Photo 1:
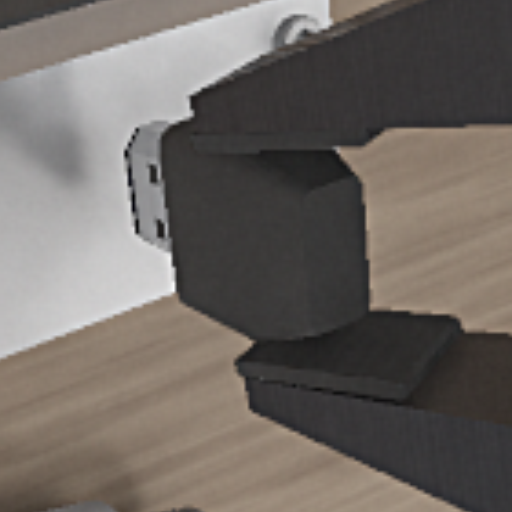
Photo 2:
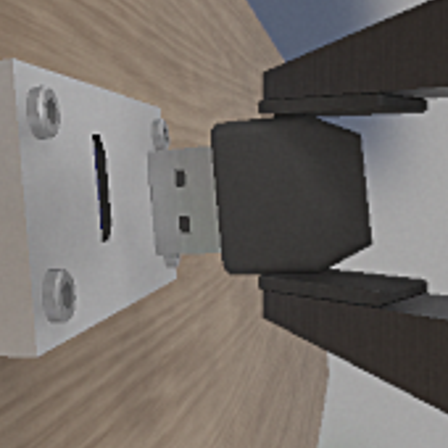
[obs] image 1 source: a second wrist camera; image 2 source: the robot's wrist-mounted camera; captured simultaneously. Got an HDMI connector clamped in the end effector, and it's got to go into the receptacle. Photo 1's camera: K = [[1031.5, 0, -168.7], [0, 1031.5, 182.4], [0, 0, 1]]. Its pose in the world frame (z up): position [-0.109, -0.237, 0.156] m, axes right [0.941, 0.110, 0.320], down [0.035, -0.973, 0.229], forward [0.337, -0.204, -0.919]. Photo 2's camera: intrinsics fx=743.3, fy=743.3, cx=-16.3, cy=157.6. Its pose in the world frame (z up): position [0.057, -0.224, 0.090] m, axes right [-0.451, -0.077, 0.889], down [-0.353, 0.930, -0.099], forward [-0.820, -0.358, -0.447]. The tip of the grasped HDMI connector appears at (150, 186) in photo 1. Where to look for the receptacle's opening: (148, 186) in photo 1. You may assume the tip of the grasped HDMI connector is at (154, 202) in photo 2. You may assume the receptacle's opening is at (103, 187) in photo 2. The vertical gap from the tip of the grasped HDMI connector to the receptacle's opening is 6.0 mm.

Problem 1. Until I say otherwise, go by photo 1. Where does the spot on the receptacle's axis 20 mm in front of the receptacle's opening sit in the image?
(272, 233)

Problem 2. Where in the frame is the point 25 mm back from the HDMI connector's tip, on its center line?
(326, 252)

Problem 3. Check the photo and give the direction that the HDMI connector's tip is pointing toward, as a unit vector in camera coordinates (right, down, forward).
[-0.32, -0.22, 0.92]

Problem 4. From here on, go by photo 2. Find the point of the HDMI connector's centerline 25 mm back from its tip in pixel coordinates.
(356, 189)

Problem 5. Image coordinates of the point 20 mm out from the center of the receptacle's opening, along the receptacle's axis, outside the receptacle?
(256, 174)

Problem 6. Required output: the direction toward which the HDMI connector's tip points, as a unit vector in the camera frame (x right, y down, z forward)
[-0.89, 0.09, 0.45]

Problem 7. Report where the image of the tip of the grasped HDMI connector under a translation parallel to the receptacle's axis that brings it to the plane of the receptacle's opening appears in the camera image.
(112, 206)

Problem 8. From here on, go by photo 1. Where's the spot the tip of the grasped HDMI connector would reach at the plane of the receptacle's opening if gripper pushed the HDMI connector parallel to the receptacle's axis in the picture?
(118, 174)

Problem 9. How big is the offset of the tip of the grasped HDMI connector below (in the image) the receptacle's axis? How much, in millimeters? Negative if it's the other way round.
-0.1

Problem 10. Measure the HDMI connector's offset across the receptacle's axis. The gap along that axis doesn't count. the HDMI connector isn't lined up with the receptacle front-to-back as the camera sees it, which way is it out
forward, toward the camera

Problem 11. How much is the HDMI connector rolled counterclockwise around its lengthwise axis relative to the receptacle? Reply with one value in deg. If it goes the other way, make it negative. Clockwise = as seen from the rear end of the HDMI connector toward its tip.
0
